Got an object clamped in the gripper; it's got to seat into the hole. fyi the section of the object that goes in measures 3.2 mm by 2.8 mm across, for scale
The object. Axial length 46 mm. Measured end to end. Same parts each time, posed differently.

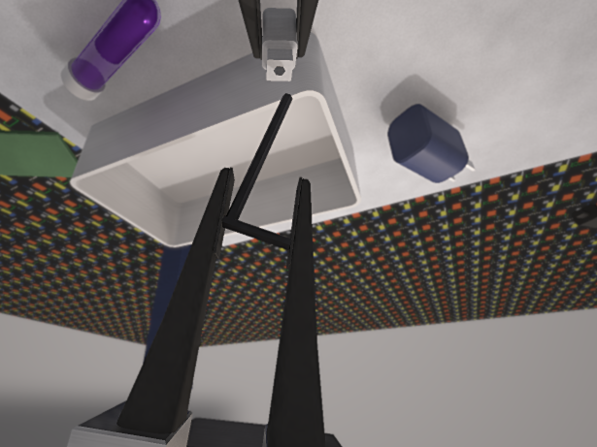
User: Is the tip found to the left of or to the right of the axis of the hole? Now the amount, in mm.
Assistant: 2.3 mm right
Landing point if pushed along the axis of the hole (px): (287, 78)

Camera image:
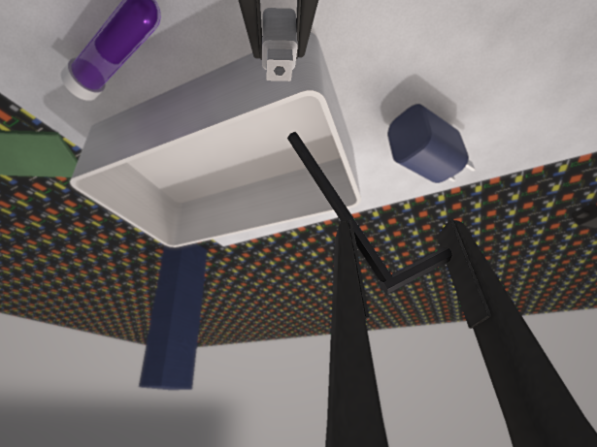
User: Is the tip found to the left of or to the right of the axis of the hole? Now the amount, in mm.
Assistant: 3.1 mm right
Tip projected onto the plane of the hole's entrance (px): (289, 68)

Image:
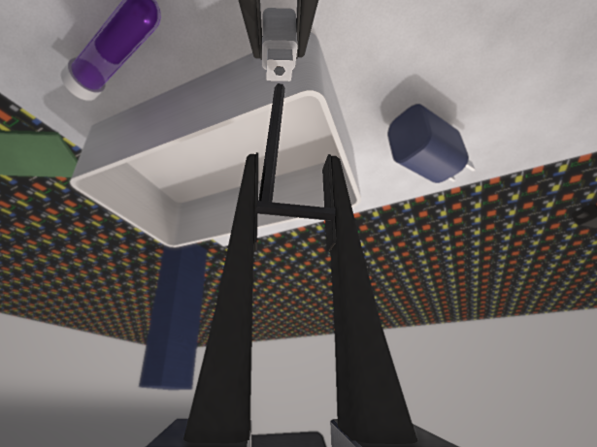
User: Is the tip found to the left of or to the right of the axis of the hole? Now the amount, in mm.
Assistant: 0.0 mm
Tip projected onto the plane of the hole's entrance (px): (279, 74)

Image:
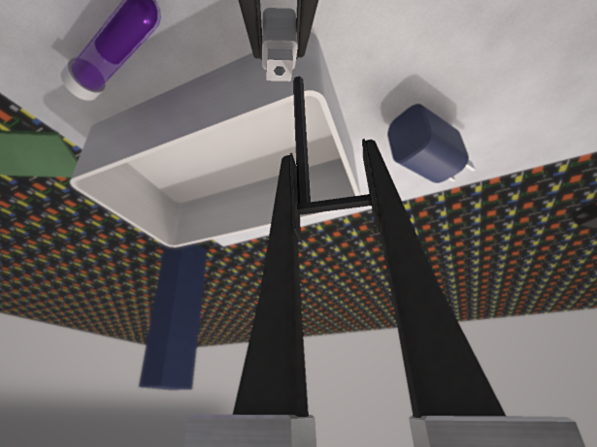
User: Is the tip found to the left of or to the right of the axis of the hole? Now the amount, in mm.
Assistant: 5.5 mm right
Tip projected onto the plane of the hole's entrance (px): (297, 75)

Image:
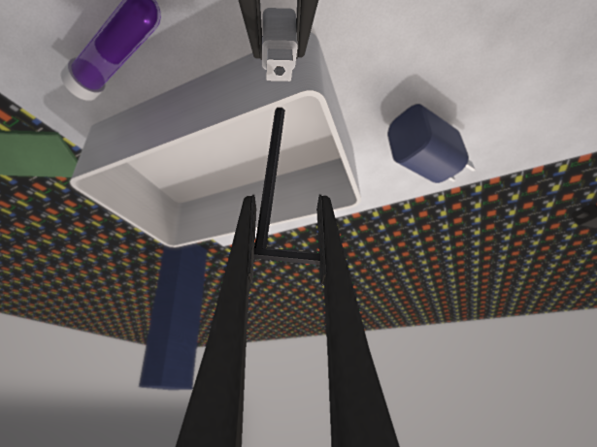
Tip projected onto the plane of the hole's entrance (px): (279, 84)

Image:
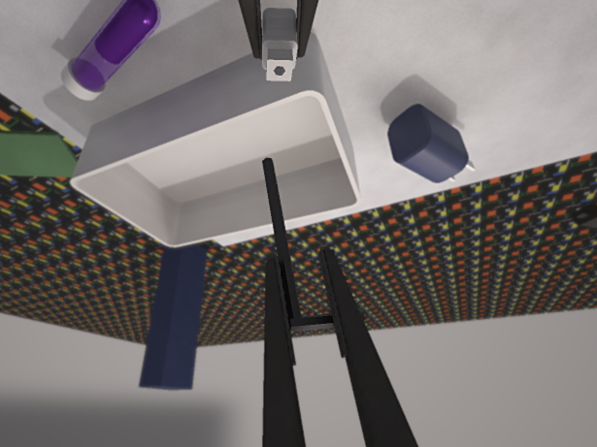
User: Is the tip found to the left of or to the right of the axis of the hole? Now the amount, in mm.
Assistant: 3.6 mm left
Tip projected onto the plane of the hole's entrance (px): (267, 84)

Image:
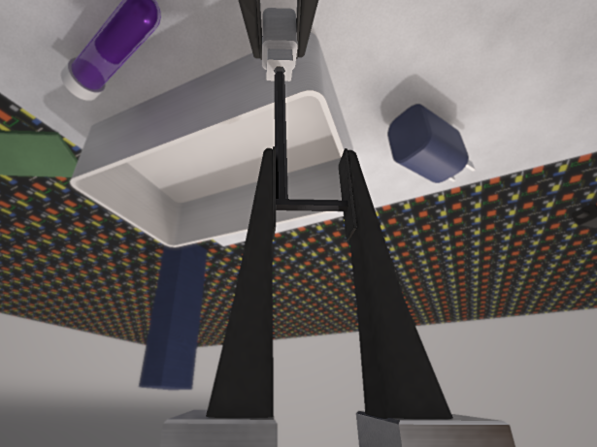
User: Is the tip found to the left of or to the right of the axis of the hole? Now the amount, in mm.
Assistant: 0.0 mm
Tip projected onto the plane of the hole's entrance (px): (279, 70)

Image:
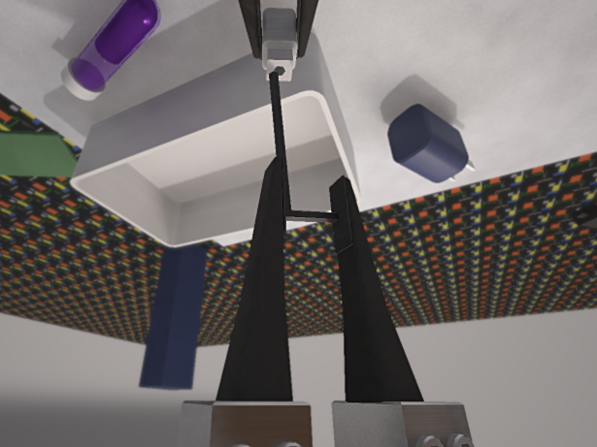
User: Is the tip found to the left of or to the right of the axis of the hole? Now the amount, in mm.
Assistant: 1.8 mm left
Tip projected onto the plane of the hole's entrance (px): (273, 73)
